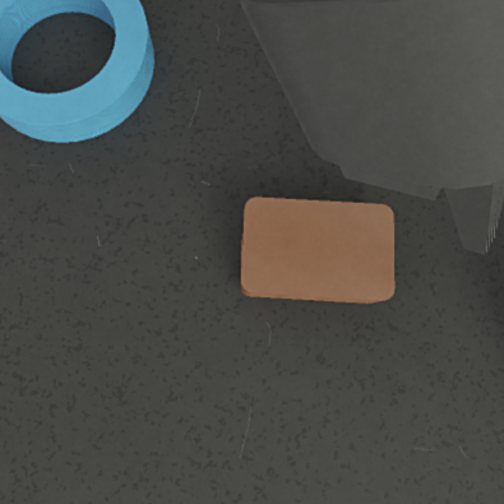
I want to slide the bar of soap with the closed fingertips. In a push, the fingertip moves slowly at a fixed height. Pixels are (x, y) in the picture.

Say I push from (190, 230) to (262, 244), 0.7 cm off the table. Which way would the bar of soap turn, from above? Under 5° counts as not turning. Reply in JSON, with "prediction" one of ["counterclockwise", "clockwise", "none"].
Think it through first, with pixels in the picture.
In the picture, it goes mostly right.
The center of mass is at (313, 251).
The push's line passes through the center of mass.
Pushing right, through the center of mass, slides it with almost no turn.
Answer: {"prediction": "none"}
